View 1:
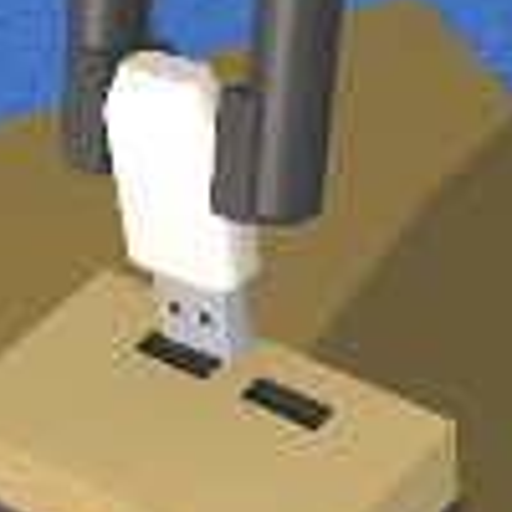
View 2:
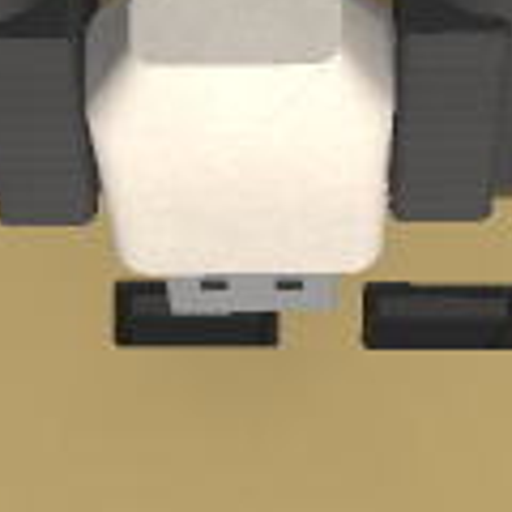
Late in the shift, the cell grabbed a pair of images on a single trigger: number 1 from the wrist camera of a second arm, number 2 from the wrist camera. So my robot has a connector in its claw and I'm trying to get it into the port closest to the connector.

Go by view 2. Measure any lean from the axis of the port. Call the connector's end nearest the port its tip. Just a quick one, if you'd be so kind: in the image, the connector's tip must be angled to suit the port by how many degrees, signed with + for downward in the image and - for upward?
-6°

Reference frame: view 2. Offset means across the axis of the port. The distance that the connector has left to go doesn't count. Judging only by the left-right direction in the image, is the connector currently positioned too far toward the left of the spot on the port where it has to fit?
No

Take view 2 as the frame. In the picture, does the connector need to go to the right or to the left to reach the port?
It needs to go to the left.

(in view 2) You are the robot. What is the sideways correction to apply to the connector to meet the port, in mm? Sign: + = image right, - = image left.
-4 mm

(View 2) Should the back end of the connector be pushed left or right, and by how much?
Right, 5°

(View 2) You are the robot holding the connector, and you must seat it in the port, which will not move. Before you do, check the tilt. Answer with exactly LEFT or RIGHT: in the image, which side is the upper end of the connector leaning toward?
LEFT

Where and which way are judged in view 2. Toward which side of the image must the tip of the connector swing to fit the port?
Left

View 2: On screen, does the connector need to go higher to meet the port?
No

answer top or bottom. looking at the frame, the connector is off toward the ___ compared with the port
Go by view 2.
top

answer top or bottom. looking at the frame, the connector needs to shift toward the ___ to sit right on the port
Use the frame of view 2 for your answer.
bottom
